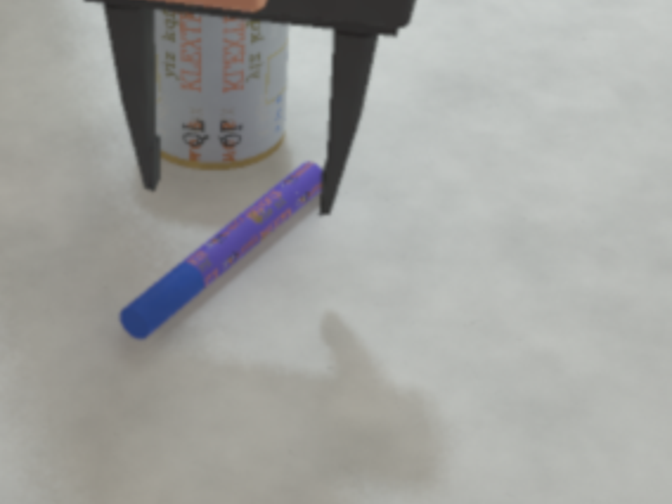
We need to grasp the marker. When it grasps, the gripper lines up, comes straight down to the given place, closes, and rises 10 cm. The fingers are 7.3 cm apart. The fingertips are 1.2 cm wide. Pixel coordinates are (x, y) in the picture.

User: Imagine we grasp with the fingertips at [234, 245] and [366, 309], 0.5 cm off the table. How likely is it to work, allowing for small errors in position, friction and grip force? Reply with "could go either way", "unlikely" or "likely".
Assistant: unlikely
